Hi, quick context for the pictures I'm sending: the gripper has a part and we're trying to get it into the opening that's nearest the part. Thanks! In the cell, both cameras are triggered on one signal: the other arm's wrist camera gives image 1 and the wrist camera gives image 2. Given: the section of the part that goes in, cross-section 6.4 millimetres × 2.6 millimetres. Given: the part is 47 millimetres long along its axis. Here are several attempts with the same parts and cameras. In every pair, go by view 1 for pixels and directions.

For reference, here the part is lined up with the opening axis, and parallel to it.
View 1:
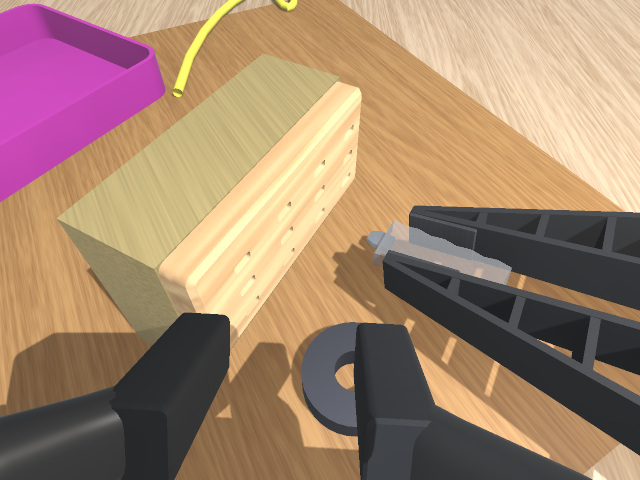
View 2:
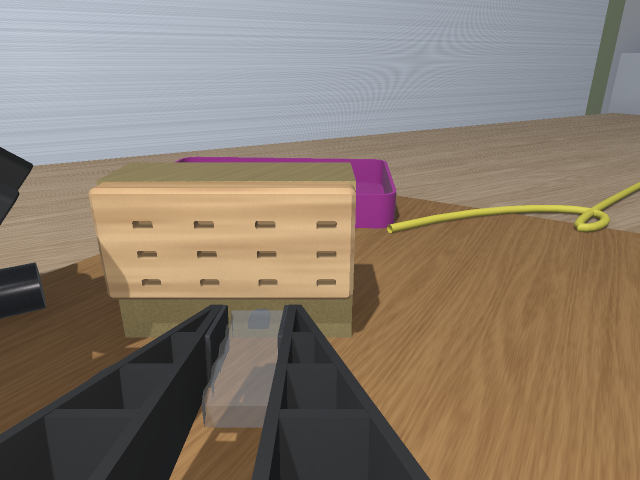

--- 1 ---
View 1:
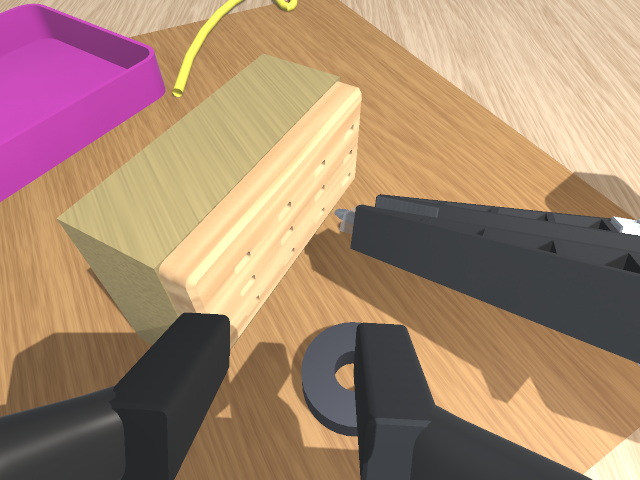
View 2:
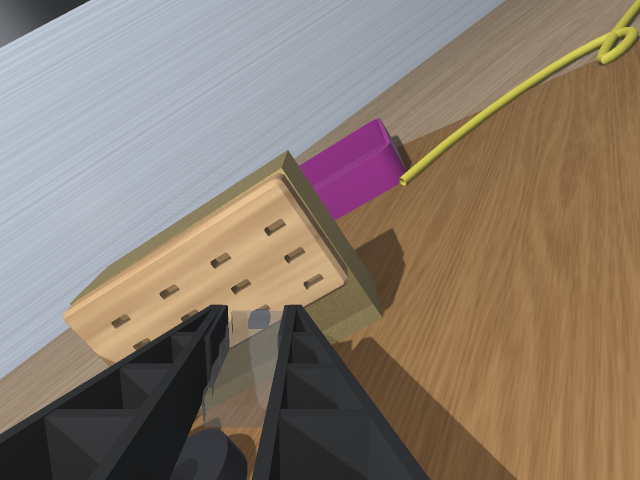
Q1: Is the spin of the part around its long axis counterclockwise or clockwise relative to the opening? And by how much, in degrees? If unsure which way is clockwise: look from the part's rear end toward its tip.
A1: clockwise, 33.2°
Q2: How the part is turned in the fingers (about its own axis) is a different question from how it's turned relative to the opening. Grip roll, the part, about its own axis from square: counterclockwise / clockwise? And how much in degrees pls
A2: clockwise, 0.8°
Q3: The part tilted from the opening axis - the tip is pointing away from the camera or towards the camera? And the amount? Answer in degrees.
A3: 0.0°
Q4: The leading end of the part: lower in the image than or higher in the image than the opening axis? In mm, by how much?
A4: higher, 3.7 mm
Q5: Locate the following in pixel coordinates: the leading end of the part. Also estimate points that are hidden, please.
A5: (336, 211)
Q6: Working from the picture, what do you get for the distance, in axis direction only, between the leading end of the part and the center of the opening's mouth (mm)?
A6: 5.3 mm

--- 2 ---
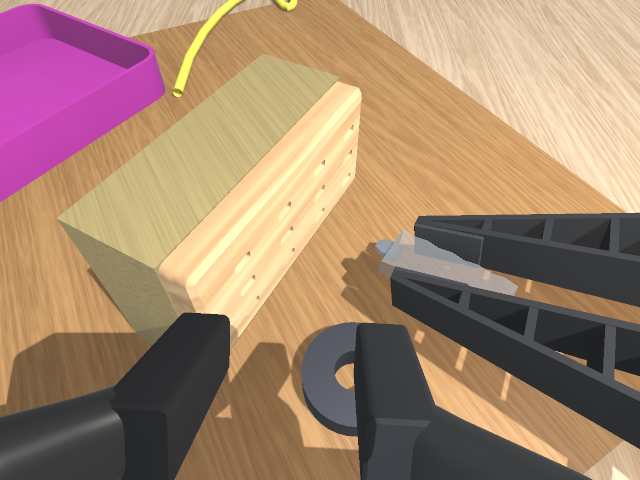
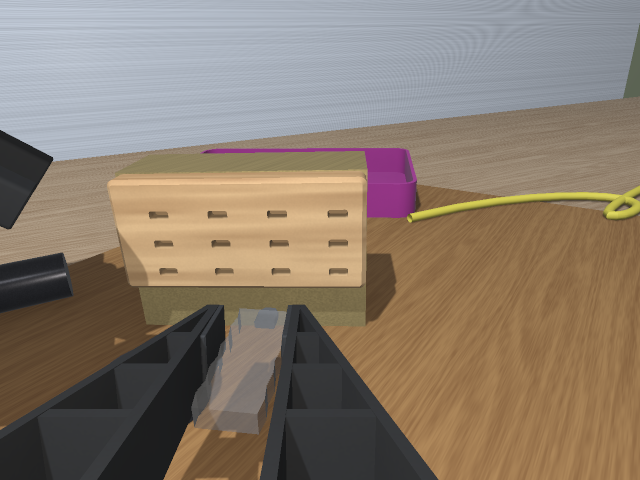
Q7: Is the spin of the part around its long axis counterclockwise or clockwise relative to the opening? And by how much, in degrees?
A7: clockwise, 1.6°
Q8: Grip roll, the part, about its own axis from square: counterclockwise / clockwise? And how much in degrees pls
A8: counterclockwise, 0.2°
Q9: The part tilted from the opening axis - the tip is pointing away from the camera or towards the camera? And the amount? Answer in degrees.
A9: away, 1.4°
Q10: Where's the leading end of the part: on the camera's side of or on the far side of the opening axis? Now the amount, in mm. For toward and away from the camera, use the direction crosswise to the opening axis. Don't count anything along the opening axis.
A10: far side, 1.3 mm
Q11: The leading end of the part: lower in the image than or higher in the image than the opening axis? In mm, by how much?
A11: lower, 1.4 mm
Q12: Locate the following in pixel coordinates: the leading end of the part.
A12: (377, 243)
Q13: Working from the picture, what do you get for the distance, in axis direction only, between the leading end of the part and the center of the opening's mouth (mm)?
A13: 23.1 mm
